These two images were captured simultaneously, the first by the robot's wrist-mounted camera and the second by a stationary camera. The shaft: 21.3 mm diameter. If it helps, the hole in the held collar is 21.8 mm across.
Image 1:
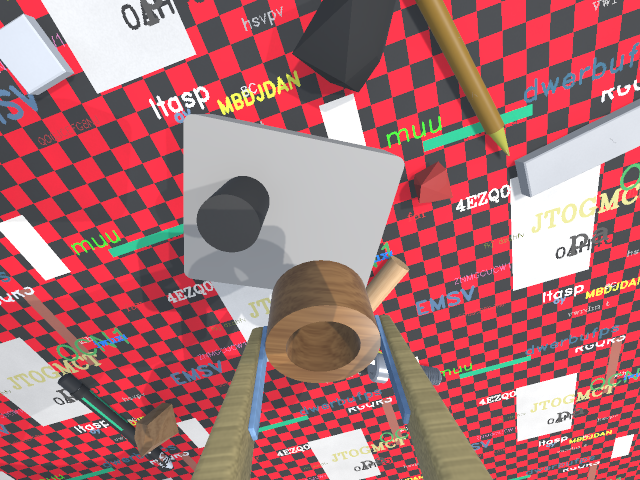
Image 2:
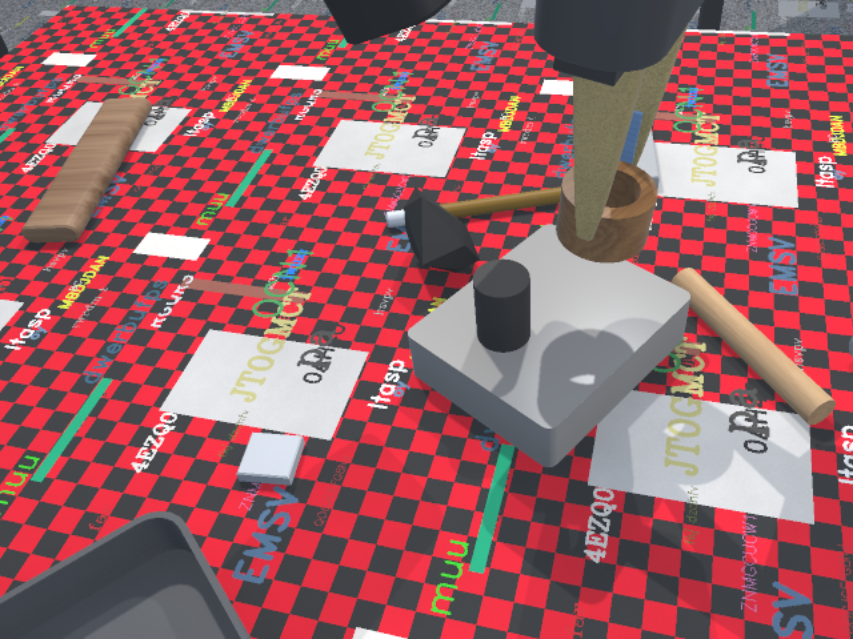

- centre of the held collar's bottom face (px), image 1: (319, 298)
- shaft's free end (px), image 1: (228, 224)
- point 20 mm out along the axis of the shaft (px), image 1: (210, 251)
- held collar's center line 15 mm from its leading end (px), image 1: (322, 331)
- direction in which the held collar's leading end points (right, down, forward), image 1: [-0.06, -0.50, 0.86]
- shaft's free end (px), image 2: (501, 277)
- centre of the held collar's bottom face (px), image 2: (601, 232)
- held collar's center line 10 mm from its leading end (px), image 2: (605, 211)
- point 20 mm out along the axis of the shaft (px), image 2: (499, 236)
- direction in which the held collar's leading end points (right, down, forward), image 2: [0.01, 0.68, 0.74]
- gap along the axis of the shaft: 9.1 mm
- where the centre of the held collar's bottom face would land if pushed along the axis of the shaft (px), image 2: (599, 251)
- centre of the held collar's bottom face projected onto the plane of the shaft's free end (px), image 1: (318, 284)

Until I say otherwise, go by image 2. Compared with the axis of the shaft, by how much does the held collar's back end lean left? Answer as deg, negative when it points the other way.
-5

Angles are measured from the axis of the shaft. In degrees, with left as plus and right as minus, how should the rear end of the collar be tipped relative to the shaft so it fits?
+5°

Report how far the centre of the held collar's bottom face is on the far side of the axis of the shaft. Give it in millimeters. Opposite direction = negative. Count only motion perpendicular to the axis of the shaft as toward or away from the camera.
+15.5

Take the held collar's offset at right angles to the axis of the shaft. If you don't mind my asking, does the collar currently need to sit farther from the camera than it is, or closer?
closer

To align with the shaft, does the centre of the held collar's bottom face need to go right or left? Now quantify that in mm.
left, 36.5 mm
